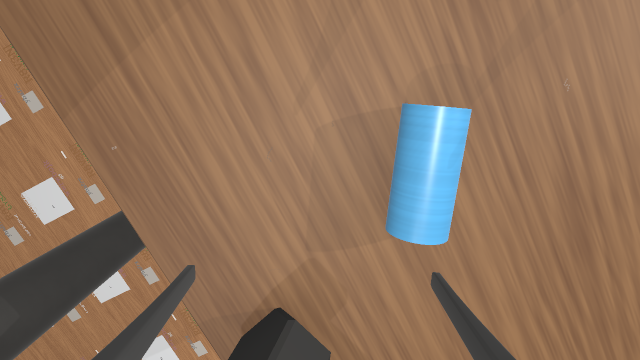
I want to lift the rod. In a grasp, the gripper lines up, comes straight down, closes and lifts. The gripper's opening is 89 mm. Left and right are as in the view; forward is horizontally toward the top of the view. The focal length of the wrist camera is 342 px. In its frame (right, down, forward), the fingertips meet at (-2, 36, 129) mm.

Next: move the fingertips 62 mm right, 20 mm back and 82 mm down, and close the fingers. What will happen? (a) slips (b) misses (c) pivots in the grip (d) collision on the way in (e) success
b
